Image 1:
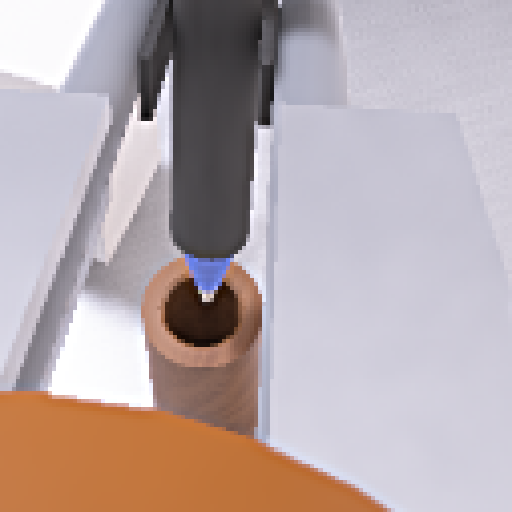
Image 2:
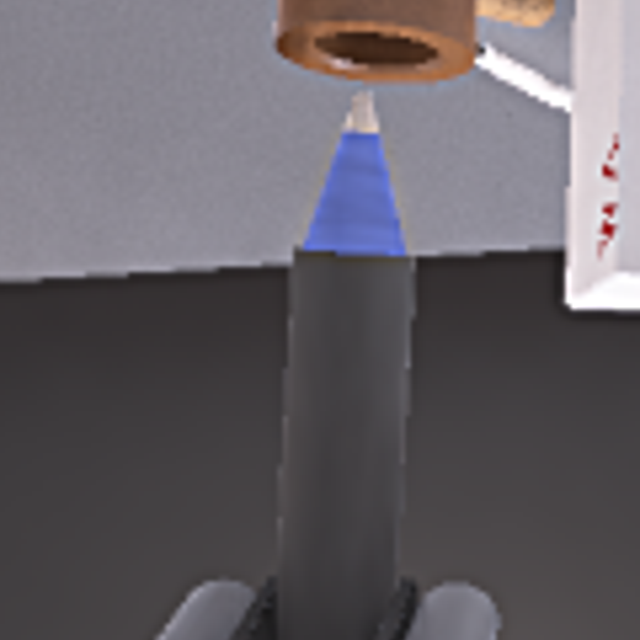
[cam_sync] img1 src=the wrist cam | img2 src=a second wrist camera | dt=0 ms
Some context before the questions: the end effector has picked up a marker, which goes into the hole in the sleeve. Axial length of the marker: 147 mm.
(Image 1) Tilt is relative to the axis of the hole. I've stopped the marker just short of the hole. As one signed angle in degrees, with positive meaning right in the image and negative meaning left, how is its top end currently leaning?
3.4°
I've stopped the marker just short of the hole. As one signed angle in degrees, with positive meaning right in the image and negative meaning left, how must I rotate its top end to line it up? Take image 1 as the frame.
-3.4°
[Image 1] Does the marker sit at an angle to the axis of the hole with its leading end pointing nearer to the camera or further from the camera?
Nearer
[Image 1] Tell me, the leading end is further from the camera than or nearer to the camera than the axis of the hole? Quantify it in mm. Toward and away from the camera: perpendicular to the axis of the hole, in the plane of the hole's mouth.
Nearer, 1.3 mm
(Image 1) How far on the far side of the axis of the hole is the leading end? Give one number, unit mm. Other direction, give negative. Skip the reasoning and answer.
-1.3
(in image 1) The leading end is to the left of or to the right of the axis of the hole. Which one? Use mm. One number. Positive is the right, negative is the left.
+0.9
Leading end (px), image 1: (206, 300)
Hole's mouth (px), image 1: (202, 308)
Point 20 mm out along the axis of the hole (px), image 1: (199, 253)
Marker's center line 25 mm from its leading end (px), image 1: (210, 208)
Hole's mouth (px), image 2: (376, 54)
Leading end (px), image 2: (363, 93)
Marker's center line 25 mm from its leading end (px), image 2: (352, 296)
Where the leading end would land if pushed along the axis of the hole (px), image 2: (365, 51)
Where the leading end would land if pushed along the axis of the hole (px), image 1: (207, 314)
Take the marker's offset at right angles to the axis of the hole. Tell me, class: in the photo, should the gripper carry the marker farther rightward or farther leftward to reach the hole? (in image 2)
It should carry it farther rightward.
